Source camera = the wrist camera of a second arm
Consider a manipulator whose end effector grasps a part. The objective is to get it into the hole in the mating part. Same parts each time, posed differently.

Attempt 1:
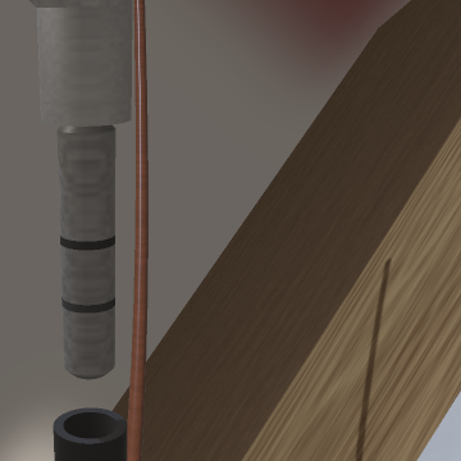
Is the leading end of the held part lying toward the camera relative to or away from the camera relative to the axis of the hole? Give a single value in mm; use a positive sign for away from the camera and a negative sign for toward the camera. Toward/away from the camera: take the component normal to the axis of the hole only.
0
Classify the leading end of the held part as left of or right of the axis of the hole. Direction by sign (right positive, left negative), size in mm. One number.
0
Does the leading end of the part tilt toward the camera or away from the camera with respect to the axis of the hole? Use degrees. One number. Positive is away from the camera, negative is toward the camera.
0

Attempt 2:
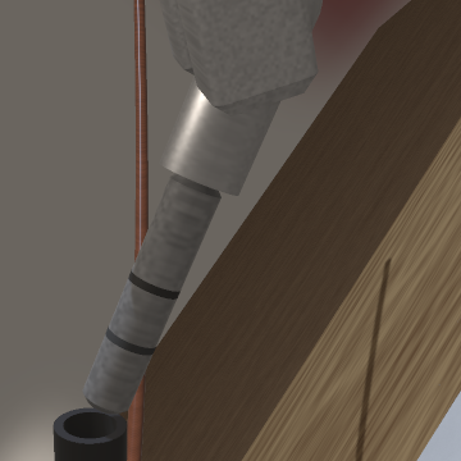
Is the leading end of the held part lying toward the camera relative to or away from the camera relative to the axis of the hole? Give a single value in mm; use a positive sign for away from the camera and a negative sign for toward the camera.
0
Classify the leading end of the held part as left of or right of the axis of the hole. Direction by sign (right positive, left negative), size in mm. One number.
2
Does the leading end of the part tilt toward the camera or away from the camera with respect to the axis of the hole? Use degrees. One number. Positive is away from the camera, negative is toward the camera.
-4
